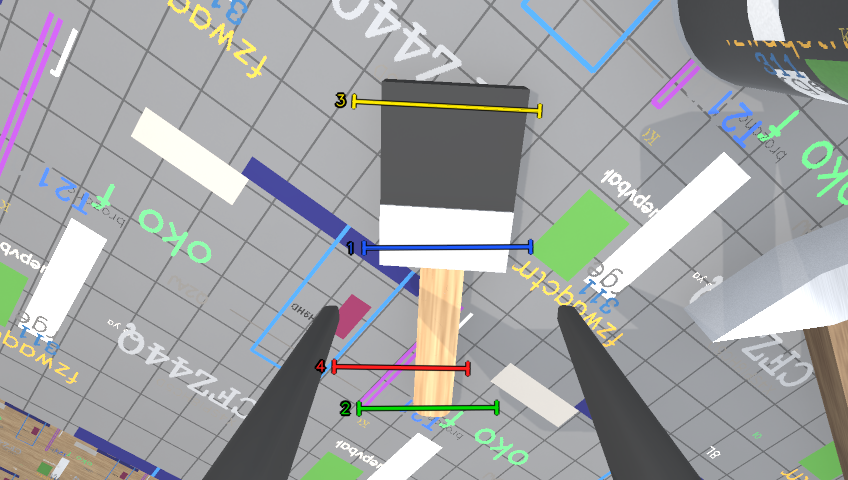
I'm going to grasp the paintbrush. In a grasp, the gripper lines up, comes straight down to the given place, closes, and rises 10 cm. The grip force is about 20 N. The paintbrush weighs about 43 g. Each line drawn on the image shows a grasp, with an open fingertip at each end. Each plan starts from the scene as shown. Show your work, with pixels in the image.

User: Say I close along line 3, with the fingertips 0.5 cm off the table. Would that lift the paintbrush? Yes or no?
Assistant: Open fingertips: (354, 101) and (539, 110)
Way in: clear.
The fingers overlap it by 0.7 cm from their tips.
Width at the pads: 5.0 cm
Once gripped, the pads press on it head-on.
Weight: about 43 g
Center of mass: (443, 241), 5.4 cm horizontally from the middle of where it's gripped
The pads can hold that.
Answer: Yes

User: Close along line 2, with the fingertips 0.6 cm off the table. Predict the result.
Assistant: Open fingertips: (359, 408) and (496, 407)
Way in: clear.
The fingers overlap it by 0.6 cm from their tips.
They meet a corner or a slope.
That's too steep for friction to hold.
Answer: It slips out as the fingers close.
